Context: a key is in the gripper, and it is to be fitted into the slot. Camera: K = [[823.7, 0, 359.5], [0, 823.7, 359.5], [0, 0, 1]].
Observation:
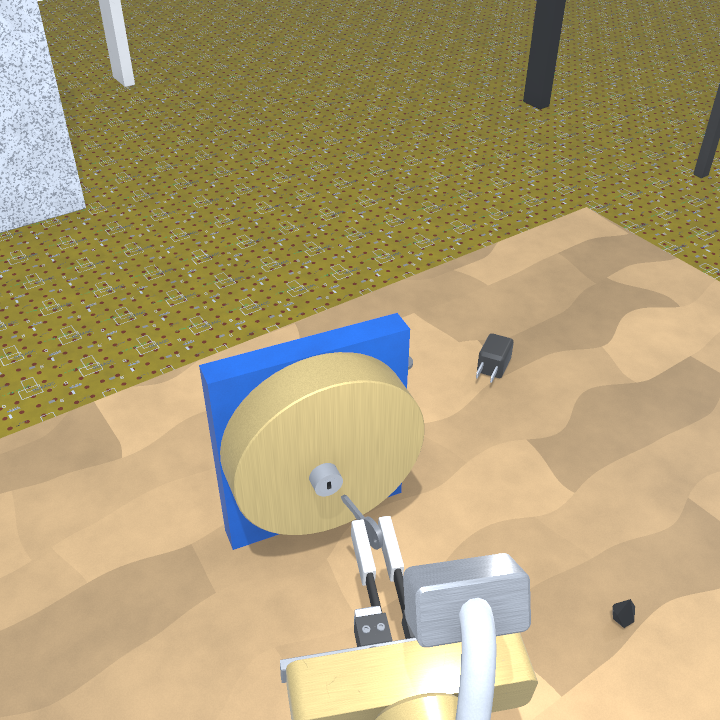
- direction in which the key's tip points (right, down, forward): [-0.56, -0.58, 0.59]

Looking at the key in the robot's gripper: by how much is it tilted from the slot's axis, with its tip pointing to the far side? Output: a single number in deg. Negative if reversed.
-7

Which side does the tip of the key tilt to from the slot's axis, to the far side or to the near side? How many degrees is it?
7° to the near side

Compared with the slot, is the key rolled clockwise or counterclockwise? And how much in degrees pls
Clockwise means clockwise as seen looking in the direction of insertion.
Can't tell exactly from this view: probably between 32° clockwise and 4° counterclockwise. I'd look again from closer, or from another side.
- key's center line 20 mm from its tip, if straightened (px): [355, 519]
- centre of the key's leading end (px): [342, 496]
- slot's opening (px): [329, 485]
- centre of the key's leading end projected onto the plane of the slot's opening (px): [334, 482]

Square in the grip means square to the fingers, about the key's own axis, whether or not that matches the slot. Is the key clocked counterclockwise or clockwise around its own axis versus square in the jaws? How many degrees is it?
Can't tell exactly from this view: probably between 29° clockwise and 8° counterclockwise. I'd look again from closer, or from another side.
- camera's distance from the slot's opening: 52.1 cm

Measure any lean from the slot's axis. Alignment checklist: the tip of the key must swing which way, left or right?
right
